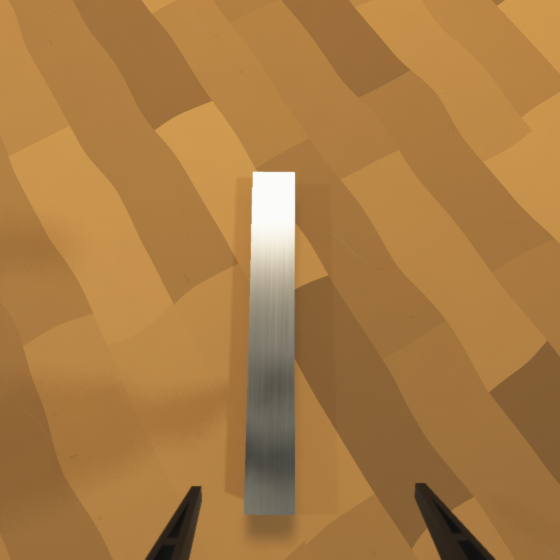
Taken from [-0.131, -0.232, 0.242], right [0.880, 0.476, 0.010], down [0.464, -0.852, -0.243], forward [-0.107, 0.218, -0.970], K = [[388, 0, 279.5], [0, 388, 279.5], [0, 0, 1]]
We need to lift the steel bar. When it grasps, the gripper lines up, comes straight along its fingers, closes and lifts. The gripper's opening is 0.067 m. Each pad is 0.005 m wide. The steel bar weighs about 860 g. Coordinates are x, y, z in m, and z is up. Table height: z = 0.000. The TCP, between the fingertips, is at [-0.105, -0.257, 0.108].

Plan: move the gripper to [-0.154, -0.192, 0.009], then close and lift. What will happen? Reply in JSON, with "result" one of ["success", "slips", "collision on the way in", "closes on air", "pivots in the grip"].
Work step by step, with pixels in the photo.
Open fingertips: [219, 300] and [328, 300]
Their height above the table: 0.009 m
Way in: clear.
The fingers overlap it by 0.016 m from their tips.
Width at the pads: 0.025 m
Once gripped, the pads press on it head-on.
Weight: about 860 g
Center of mass: [272, 327]
The pads can hold that.
Answer: {"result": "success"}
